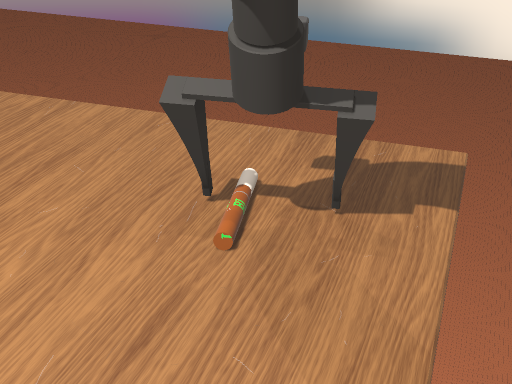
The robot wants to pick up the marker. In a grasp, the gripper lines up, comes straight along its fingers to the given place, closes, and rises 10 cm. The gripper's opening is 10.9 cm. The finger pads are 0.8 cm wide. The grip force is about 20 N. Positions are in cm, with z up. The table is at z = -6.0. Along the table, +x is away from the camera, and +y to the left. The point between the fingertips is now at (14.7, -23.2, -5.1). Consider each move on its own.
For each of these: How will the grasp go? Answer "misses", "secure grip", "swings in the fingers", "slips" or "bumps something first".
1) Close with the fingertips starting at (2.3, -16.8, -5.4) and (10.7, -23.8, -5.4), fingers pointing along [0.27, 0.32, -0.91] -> slips
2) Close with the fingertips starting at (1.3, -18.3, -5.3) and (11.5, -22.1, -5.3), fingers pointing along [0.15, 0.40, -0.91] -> slips
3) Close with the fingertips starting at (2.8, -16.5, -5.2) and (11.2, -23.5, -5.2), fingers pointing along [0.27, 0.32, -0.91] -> slips
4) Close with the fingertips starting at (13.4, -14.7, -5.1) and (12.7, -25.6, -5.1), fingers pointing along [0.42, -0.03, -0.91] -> secure grip
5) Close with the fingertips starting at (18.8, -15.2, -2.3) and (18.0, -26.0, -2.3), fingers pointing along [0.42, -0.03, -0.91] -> misses
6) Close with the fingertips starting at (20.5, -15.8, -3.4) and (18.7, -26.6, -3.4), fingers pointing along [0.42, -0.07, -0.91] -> misses
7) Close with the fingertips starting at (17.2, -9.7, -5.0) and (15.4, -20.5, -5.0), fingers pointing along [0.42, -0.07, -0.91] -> bumps something first
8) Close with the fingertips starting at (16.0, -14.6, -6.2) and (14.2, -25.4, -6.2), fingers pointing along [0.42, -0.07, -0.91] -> bumps something first
